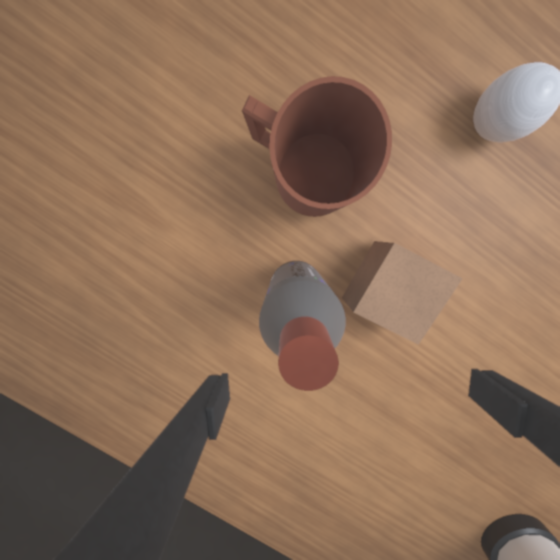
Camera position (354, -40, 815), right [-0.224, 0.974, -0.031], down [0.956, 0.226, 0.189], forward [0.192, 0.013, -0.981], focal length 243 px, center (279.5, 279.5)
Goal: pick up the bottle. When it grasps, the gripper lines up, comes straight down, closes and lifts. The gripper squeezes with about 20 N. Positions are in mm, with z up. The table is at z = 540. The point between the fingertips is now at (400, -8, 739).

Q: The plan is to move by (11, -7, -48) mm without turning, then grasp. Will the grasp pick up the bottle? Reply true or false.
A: true

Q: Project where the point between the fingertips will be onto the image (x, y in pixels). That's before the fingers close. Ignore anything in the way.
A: (307, 344)

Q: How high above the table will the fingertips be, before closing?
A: 151 mm

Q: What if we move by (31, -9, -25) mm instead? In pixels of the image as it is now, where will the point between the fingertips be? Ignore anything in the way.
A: (296, 404)

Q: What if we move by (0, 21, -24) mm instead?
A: (380, 361)

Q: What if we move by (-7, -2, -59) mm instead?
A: (322, 310)

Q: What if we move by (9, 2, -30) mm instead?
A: (331, 363)

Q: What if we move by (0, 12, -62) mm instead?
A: (342, 325)

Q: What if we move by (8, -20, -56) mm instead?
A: (285, 328)

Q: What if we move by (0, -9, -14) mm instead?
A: (316, 358)

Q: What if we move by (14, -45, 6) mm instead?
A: (208, 401)
